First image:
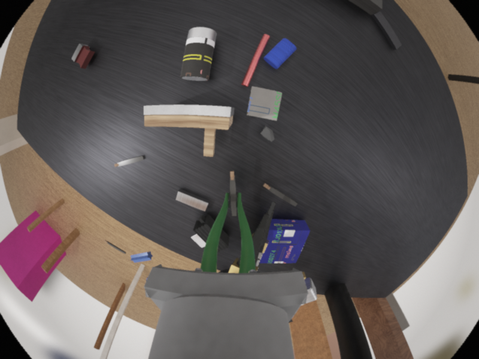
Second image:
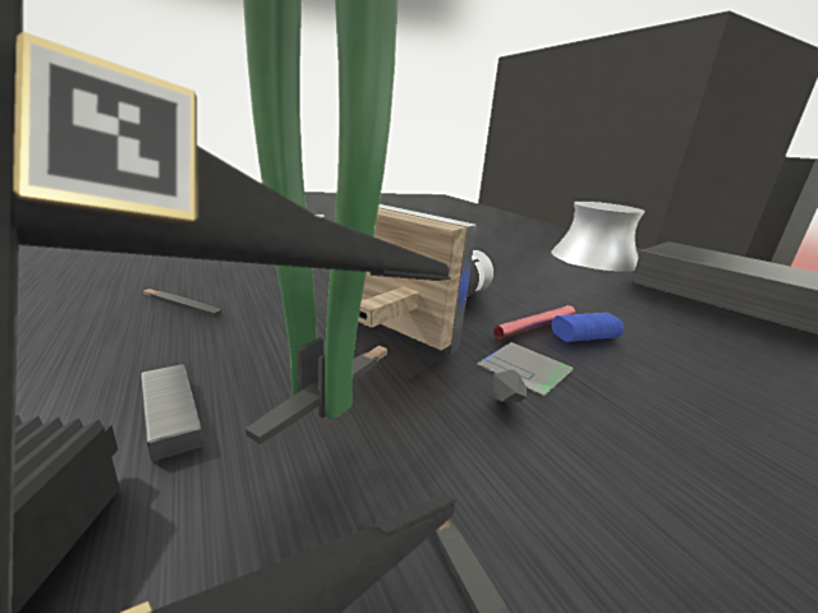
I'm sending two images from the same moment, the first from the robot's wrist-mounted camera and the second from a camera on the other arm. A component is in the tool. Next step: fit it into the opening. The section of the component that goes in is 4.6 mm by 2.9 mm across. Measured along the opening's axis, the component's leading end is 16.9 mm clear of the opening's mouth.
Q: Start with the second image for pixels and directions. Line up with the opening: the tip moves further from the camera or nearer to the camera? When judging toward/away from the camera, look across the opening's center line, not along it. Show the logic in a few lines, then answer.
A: The second image: tip at (382, 350), opening at (362, 315)
The first image: tip at (232, 171), opening at (208, 155)
Let g be the gap along the axis, d the offset away from the second image's camera, and s the offset downward in the second image
s ≈ 17.2 mm
In the second image it looks -2.3 mm out along the axis: 0.75 g + 0.66 d - 0.04 s = -2.3
In the first image it looks 17.3 mm out along the axis: 0.96 g - 0.2 d - 0.19 s = 17.3
Solving: g = 16.9 mm, d = -21.7 mm
=> Further

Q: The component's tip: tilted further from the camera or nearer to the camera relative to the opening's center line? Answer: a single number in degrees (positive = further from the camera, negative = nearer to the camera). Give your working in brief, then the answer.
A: If it were straight, the component would be seen about 48° from end-on
It's seen about 43° from end-on
Its rear end leans 48 - 43 = 5° nearer to the camera, so its tip points further from the camera
=> +5

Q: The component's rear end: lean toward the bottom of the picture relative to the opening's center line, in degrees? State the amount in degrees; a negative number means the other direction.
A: +5

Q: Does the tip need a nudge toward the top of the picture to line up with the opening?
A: Yes

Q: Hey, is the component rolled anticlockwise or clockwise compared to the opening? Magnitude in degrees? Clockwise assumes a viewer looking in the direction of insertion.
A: Can't tell exactly from this view: somewhere between 38 degrees clockwise and 8 degrees anticlockwise. A closer look or another angle would help.

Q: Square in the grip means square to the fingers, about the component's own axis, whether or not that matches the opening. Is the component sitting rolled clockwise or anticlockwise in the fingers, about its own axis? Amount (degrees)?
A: Unclear from this view: probably between 5 degrees clockwise and 41 degrees anticlockwise. I'd look again from closer, or from another side.
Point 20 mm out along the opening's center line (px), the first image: (208, 171)
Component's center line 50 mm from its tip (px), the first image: (233, 207)
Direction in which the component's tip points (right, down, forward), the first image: [-0.02, -0.91, -0.41]
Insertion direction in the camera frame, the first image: [0.10, -0.91, -0.40]
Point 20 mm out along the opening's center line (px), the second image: (330, 327)
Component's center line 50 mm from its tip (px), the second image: (286, 413)
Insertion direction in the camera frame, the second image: [0.62, -0.25, 0.74]
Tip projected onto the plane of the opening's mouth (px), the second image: (409, 337)
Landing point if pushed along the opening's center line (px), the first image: (233, 157)
